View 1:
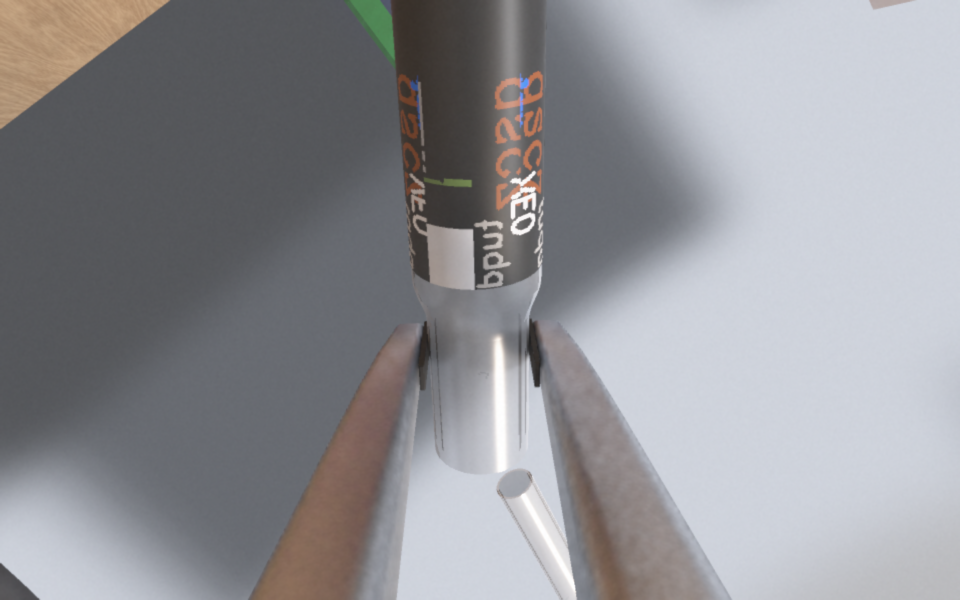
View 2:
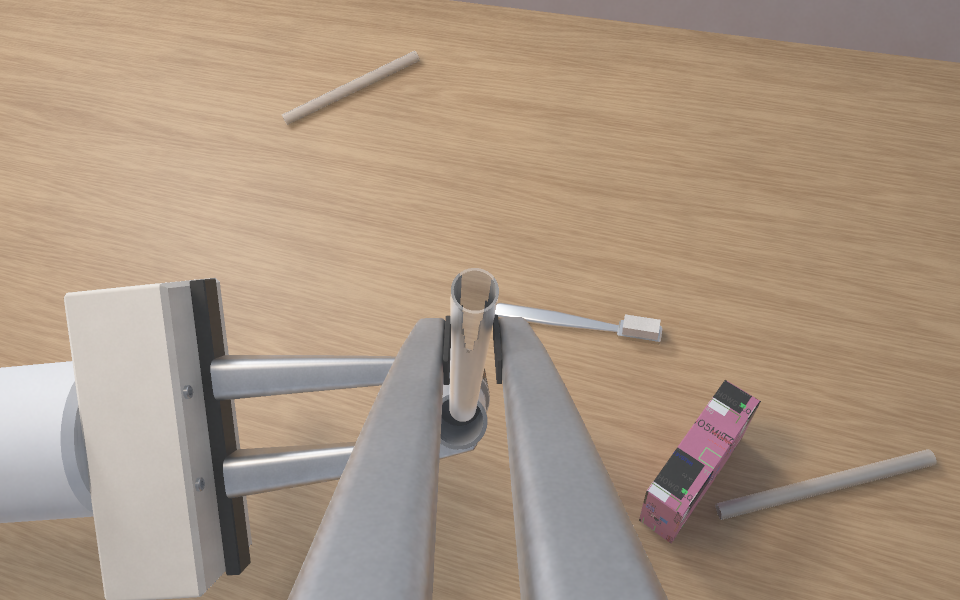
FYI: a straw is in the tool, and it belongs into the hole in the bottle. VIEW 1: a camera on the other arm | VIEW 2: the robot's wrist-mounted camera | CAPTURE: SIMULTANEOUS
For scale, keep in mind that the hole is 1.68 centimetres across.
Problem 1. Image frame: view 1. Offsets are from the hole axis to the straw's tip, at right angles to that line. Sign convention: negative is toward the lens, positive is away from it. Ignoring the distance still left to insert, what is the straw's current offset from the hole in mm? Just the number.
2
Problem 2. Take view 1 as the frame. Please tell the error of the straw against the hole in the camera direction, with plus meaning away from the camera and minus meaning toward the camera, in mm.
+2 mm
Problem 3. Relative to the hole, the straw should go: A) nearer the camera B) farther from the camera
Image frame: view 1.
A
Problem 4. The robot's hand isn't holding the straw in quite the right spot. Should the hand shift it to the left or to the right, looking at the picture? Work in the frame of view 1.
It should shift it to the left.
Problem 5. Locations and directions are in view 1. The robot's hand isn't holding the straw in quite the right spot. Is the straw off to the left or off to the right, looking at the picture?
It's off to the right.
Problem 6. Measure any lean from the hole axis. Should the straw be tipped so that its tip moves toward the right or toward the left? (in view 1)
Its tip should move toward the right.
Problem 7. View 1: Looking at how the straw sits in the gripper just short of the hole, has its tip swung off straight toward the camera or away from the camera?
Its tip has swung 4° toward the camera.
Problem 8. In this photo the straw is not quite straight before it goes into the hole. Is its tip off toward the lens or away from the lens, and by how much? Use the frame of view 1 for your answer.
Toward the lens, 4°
